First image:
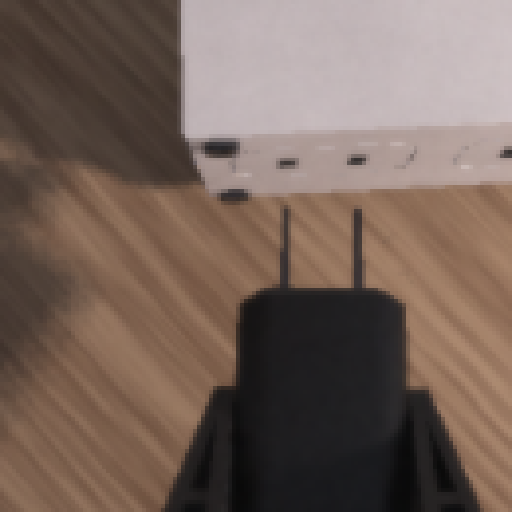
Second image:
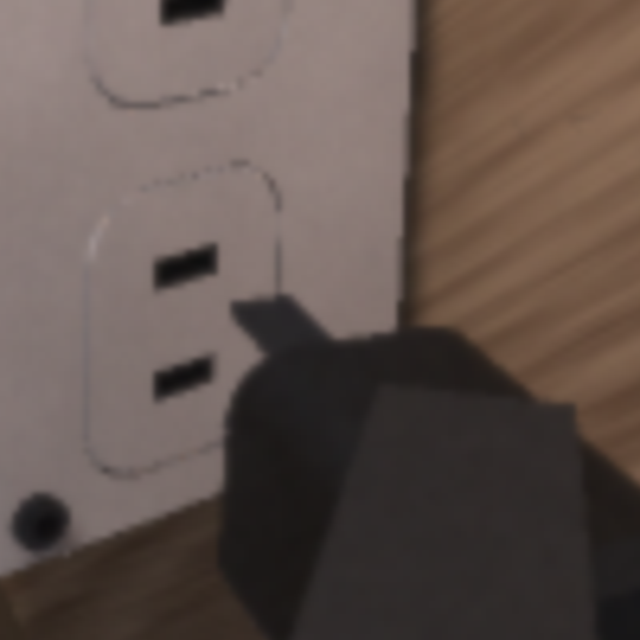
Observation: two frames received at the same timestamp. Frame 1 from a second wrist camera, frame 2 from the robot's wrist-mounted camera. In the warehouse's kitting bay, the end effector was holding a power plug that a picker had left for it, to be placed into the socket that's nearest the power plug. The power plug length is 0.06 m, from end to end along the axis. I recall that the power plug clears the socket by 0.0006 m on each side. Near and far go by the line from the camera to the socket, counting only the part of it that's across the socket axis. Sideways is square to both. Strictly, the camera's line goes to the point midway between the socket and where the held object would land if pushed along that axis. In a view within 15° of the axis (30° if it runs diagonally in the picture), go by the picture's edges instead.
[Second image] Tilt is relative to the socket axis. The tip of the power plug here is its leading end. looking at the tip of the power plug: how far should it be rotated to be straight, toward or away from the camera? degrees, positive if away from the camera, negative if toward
-15°

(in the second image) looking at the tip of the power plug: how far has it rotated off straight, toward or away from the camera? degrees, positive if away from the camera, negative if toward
+15°

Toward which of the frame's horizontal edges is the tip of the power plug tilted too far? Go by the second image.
Toward the top edge

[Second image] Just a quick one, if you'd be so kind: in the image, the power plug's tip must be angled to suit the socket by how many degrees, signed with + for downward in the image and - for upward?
+14°

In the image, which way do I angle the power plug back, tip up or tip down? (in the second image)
Tip down
